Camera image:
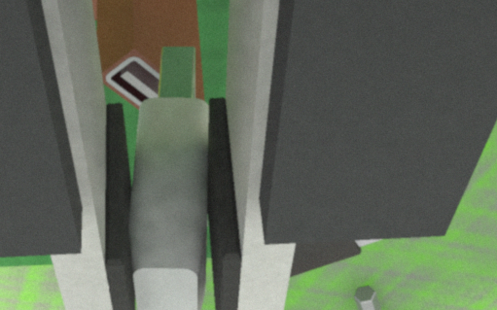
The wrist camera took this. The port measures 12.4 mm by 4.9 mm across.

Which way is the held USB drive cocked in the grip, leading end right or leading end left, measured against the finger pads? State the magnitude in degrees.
Right, 5°

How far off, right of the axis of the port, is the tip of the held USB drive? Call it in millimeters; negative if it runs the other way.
4.0

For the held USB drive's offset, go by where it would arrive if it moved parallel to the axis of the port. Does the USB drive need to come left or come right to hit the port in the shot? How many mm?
Left, 4.0 mm

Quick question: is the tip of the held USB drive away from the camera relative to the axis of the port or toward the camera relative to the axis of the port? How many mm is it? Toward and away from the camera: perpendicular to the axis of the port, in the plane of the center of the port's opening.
Toward, 4.1 mm

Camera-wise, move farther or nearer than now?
Farther

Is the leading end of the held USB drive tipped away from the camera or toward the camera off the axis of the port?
Away

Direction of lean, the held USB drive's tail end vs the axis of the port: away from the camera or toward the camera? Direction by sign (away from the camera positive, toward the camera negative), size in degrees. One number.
-2

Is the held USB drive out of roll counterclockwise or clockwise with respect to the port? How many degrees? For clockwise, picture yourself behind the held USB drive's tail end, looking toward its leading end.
Clockwise, 40°

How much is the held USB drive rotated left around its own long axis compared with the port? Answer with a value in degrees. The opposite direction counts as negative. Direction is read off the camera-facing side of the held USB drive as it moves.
-40

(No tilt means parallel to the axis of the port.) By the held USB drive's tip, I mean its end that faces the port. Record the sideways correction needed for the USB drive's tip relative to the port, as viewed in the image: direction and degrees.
Left, 5°

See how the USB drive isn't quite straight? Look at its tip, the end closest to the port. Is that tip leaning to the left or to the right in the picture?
Right
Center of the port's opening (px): [151, 92]
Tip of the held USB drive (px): [179, 80]
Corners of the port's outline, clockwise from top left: [109, 78], [134, 59], [192, 105], [167, 122]
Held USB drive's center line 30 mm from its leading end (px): [169, 253]
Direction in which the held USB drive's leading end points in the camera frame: [0.06, -0.83, 0.55]
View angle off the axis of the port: 44°
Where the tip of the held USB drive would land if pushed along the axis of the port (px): [178, 69]
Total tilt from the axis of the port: 5°
